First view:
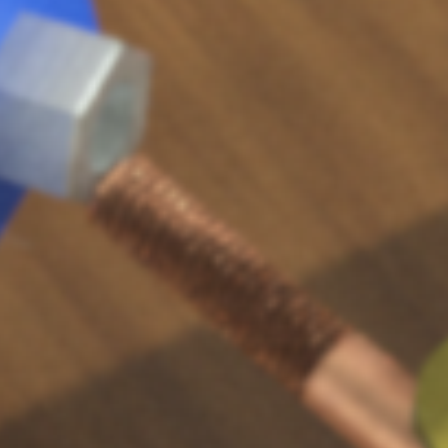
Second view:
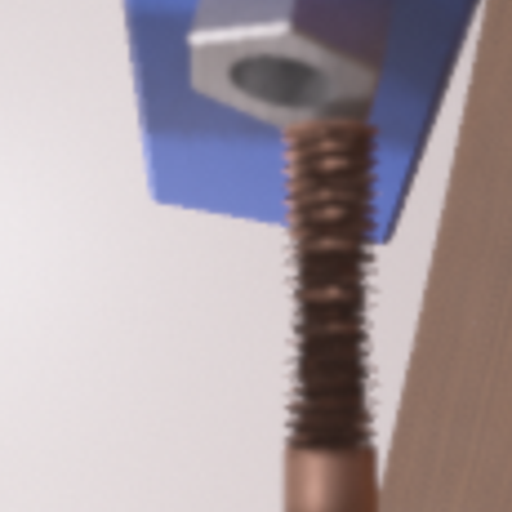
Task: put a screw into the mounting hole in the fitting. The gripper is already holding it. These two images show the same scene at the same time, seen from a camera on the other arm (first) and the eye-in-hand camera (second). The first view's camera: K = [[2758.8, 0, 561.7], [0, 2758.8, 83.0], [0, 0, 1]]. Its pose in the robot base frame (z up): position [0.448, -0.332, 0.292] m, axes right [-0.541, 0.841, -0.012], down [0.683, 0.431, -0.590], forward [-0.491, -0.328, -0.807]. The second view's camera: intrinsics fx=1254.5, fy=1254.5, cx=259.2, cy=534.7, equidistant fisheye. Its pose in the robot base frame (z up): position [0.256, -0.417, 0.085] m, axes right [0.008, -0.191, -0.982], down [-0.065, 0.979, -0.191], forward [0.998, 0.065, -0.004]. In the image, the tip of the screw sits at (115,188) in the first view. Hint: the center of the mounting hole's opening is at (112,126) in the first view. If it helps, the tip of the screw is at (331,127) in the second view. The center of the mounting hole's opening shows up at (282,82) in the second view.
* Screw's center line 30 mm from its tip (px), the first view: (365,395)
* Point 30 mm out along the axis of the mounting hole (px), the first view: (418,226)
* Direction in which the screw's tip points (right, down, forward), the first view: [-0.77, -0.60, 0.22]
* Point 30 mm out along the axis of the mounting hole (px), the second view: (204,451)
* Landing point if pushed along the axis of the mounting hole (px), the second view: (334,112)
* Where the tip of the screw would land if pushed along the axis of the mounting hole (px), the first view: (101,183)
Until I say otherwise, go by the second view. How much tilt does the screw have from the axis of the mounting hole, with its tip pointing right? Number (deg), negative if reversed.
-11
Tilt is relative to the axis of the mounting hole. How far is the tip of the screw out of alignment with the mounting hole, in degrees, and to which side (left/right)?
11 degrees, left
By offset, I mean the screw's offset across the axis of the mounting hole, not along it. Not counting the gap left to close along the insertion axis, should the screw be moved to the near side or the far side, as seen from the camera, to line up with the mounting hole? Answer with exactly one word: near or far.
near
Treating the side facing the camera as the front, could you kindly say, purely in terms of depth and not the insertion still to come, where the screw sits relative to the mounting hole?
Behind it
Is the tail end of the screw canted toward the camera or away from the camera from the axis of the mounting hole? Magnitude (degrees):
Away, 17 degrees
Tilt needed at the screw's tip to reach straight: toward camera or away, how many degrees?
Away, 17°
